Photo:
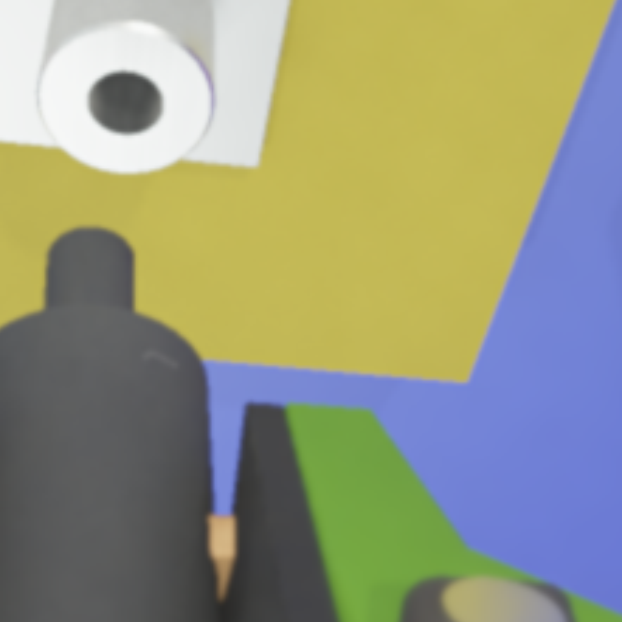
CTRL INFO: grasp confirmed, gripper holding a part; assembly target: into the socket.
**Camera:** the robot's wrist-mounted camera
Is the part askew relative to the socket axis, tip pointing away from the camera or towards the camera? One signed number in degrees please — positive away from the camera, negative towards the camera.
-5
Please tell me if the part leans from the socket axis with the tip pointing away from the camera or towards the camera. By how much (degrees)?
towards, 5°
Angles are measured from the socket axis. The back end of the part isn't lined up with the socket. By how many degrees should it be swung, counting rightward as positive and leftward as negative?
-3°
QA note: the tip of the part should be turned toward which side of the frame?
Right
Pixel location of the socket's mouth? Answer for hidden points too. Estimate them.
(125, 103)
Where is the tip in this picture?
(91, 255)
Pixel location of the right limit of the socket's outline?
(165, 108)
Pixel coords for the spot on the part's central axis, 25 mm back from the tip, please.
(81, 565)
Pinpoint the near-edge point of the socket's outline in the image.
(129, 69)
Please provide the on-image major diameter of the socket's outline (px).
80 px
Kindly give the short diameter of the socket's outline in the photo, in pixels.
66 px
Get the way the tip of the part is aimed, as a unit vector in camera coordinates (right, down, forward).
[-0.06, -0.73, 0.68]
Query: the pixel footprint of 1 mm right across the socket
11.9
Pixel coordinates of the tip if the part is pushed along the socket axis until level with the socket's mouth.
(108, 101)
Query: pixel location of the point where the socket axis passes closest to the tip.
(111, 258)
